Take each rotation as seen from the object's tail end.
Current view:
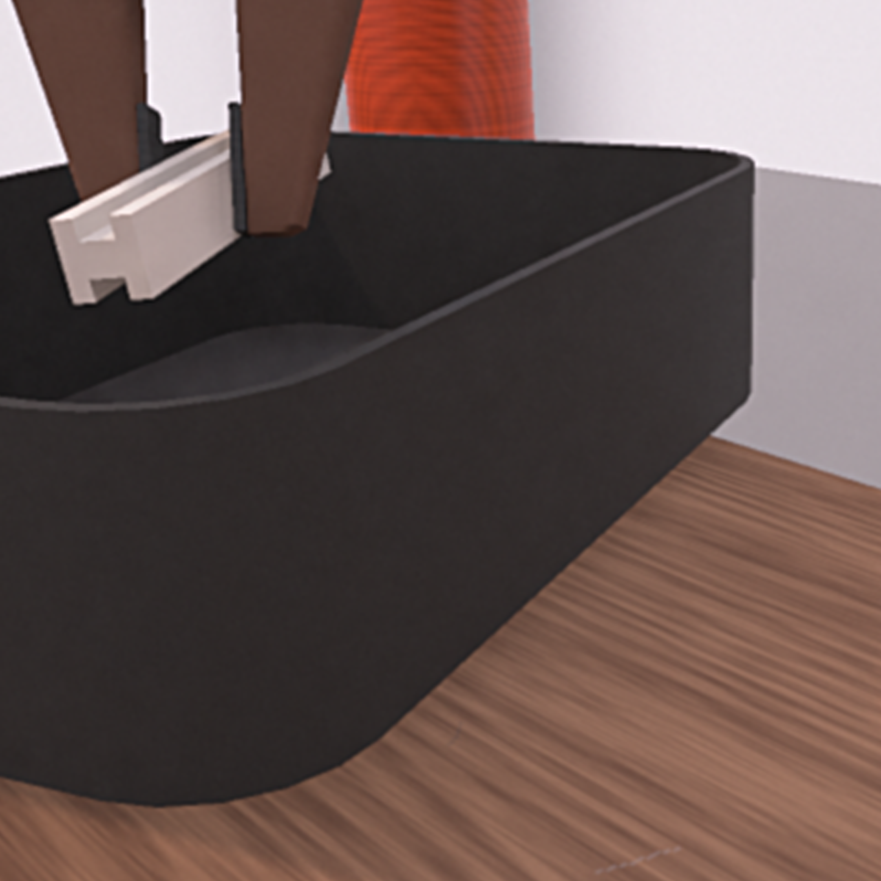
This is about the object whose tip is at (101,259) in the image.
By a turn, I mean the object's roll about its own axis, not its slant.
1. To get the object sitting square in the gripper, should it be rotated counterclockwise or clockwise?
counterclockwise
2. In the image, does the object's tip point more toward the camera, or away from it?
toward
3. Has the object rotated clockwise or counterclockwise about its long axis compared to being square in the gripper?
clockwise
